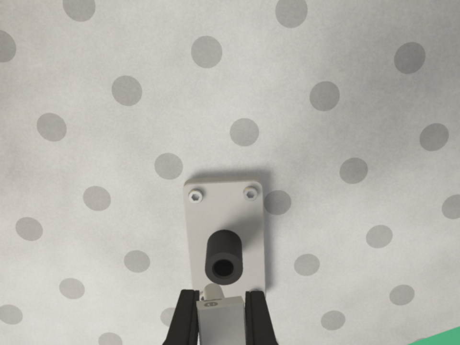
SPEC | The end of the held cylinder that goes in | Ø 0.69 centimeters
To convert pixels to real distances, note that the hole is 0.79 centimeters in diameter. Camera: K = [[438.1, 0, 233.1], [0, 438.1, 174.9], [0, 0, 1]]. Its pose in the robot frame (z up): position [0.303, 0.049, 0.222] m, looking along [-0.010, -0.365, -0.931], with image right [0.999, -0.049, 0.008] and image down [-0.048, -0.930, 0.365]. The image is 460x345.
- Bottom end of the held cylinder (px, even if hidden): (212, 291)
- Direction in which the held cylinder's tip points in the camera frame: [-0.14, -0.07, 0.99]
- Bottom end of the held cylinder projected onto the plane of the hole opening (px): (214, 265)

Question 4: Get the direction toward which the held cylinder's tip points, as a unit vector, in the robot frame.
[-0.15, -0.29, -0.95]

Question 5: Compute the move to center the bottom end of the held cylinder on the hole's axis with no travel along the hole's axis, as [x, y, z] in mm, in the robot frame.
[3.8, -2.1, 0.0]

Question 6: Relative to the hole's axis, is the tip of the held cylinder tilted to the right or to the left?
Left

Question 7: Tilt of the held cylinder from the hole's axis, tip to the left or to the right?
Left

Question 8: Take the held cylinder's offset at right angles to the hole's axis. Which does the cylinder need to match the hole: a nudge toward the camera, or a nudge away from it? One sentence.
It needs a nudge away from the camera.

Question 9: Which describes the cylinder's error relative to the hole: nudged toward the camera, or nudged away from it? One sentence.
It's nudged toward the camera.

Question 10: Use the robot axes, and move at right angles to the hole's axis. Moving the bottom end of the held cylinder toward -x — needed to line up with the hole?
No

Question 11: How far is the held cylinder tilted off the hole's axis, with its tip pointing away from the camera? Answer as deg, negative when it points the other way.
18

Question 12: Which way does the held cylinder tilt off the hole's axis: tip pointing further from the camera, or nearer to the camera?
Further

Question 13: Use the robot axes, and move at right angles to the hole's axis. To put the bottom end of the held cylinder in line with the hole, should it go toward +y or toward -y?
-y
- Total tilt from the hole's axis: 19 degrees
